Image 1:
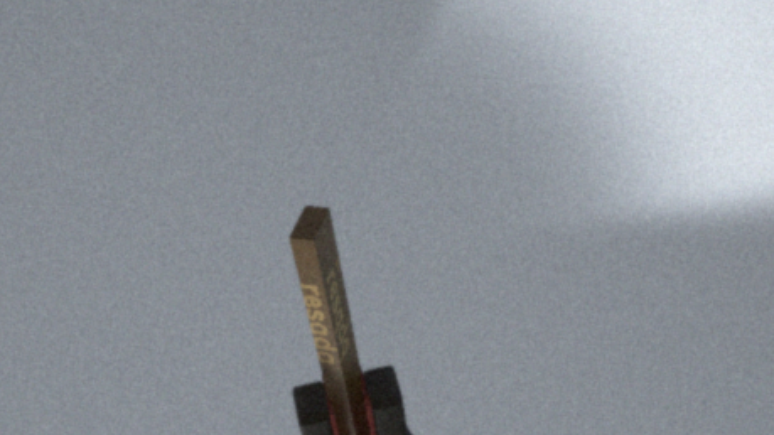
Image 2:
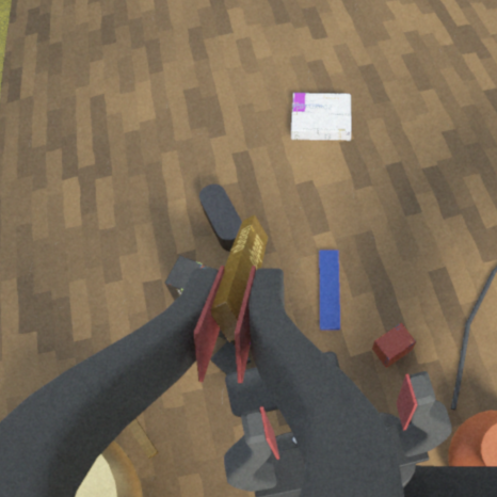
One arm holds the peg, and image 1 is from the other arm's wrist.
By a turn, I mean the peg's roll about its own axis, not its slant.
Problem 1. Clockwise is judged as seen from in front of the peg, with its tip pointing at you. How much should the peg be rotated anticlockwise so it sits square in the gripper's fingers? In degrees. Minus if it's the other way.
+28
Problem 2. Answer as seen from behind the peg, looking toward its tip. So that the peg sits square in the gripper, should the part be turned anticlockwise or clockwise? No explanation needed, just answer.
Clockwise
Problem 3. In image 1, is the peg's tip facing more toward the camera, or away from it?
Toward
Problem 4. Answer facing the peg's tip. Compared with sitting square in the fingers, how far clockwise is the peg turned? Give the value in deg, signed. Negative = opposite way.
+28
